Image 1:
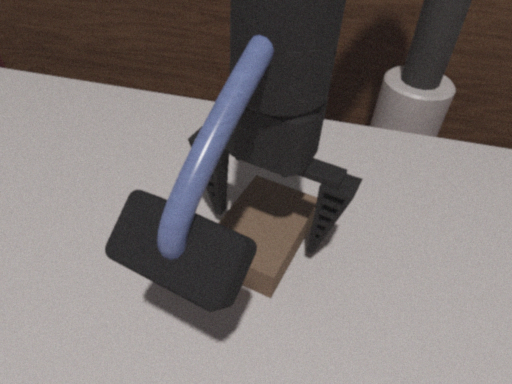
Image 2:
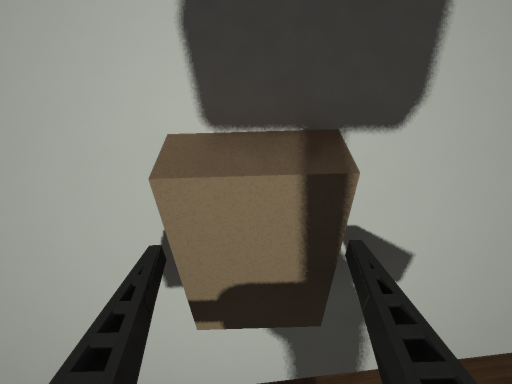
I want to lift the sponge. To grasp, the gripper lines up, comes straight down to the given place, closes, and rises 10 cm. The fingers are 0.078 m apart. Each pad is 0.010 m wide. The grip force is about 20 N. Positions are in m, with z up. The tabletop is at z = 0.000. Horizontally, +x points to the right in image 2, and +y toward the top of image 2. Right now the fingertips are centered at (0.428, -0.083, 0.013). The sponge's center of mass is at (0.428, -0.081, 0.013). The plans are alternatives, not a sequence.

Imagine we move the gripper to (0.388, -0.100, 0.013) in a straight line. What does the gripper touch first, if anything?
The sponge

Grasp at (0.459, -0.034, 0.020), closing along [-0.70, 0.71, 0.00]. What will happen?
A finger catches its edge, and pushes it aside.

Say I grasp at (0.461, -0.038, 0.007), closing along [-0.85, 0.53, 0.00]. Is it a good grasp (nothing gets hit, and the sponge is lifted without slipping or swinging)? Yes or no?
No

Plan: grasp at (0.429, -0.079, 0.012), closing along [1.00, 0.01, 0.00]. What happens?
It's held firmly, and lifts cleanly.

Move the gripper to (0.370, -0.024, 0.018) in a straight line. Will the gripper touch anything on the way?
Yes.

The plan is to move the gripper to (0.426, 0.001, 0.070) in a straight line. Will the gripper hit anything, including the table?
No.

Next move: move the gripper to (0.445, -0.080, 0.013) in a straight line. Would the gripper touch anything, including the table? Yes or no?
Yes

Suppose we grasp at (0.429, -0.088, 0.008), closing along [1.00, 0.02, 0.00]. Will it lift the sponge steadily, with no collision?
Yes.

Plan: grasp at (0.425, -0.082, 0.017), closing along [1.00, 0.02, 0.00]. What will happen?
It's held firmly, and lifts cleanly.
